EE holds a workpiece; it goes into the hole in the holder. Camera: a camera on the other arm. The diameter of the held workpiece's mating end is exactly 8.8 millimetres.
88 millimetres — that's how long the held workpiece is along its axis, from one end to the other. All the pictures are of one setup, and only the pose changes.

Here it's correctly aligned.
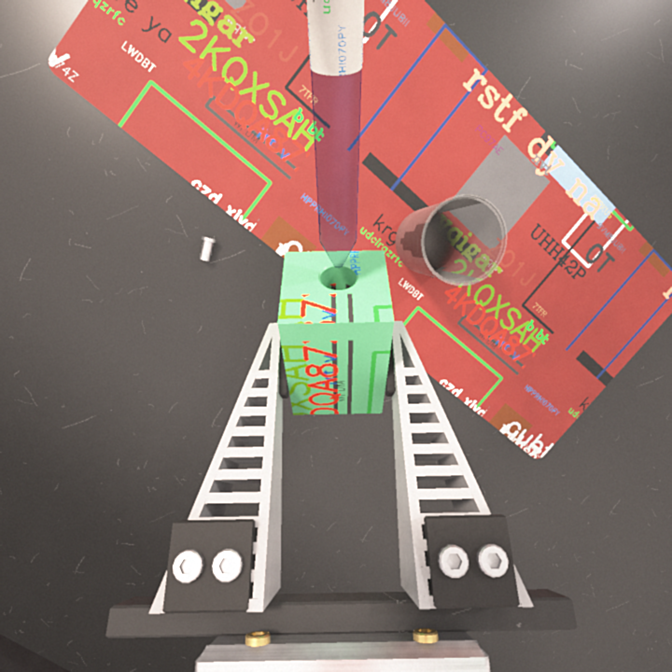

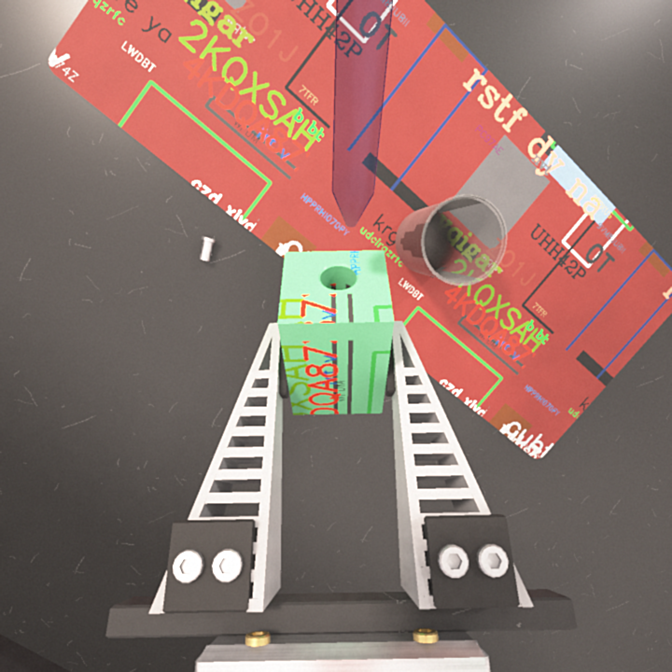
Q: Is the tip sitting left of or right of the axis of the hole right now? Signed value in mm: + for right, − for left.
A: 3
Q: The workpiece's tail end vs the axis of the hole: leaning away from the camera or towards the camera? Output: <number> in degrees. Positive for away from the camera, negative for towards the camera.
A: 2.9
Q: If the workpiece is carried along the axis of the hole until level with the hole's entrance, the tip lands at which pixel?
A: [349, 282]

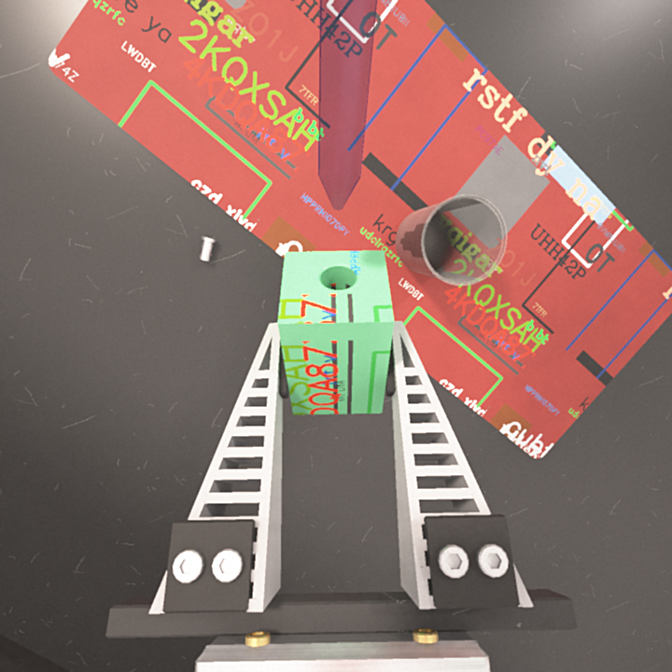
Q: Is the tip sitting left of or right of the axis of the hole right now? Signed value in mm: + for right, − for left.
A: 0
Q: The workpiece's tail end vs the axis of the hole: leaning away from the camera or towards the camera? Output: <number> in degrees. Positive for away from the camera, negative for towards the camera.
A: -1.4
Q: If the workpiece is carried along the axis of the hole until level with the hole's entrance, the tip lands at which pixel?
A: [338, 275]
